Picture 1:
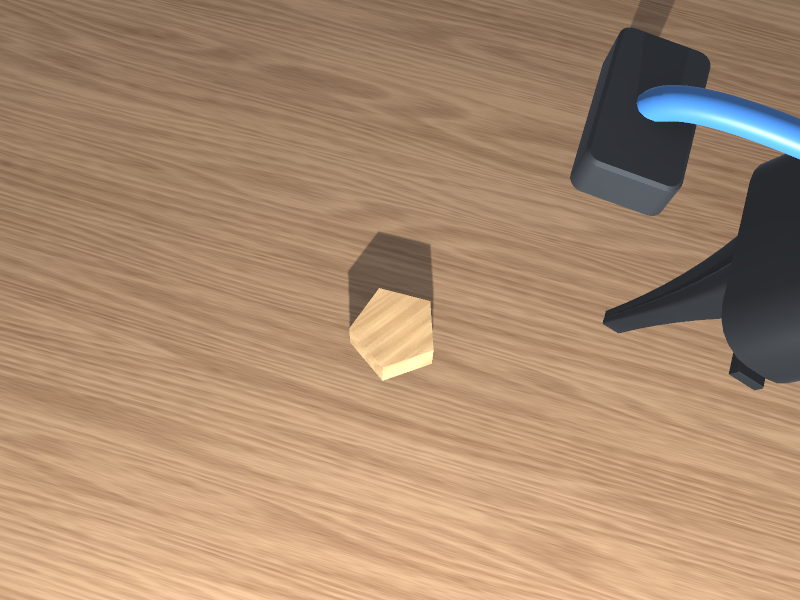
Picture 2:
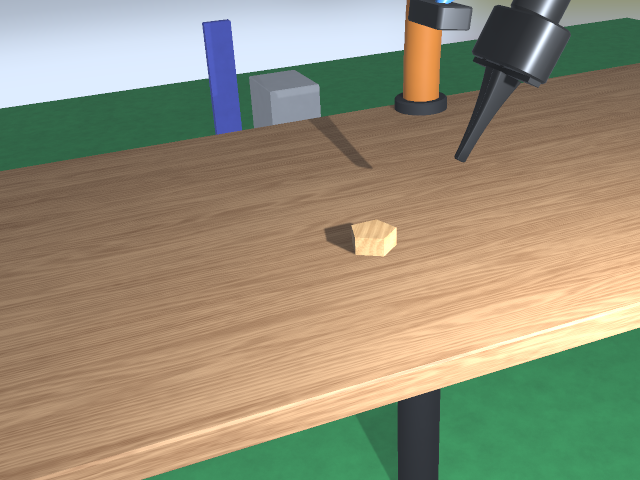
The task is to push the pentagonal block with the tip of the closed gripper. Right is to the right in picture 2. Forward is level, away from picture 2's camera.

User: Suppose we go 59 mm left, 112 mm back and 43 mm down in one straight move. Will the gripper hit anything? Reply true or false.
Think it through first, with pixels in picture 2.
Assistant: Path of the gripper's tip: (459, 160) to (417, 241)
Height above the table: 76 mm to 33 mm
Nothing is in the way.
Answer: false
